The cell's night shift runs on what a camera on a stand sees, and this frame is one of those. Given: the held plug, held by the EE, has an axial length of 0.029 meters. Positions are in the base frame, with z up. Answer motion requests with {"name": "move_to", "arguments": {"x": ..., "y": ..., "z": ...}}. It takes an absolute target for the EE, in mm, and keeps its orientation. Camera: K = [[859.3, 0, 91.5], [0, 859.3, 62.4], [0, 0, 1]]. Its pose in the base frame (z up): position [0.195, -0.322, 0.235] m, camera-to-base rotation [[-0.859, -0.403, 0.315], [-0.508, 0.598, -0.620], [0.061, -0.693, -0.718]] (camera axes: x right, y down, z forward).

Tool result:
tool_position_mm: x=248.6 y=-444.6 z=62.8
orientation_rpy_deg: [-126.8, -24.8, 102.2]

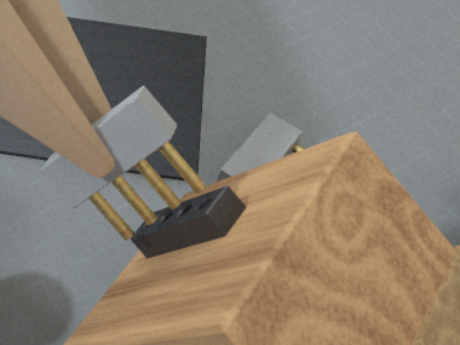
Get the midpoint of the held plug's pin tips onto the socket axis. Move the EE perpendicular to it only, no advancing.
{"name": "move_to", "arguments": {"x": 249.2, "y": -448.6, "z": 61.4}}

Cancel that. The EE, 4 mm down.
{"name": "move_to", "arguments": {"x": 248.6, "y": -444.6, "z": 58.8}}
